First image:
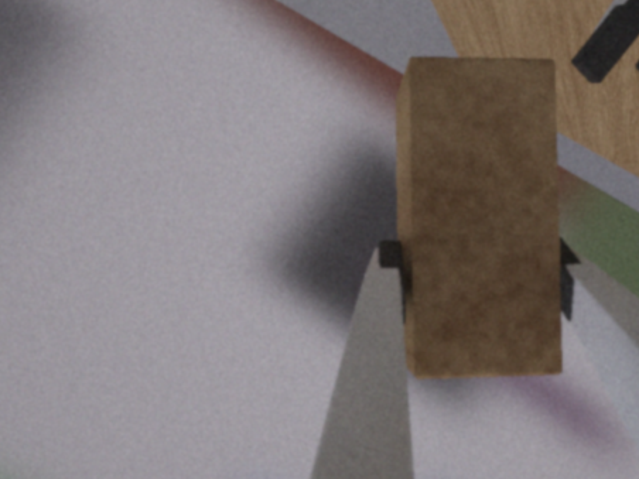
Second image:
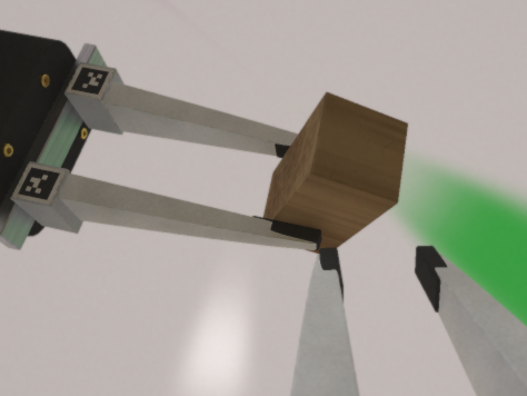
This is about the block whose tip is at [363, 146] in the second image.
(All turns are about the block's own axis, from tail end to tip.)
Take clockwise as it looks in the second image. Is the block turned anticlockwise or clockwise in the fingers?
Anticlockwise
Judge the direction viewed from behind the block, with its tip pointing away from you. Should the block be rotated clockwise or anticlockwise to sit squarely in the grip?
Anticlockwise
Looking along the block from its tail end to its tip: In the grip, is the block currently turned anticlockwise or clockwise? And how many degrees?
5 deg clockwise
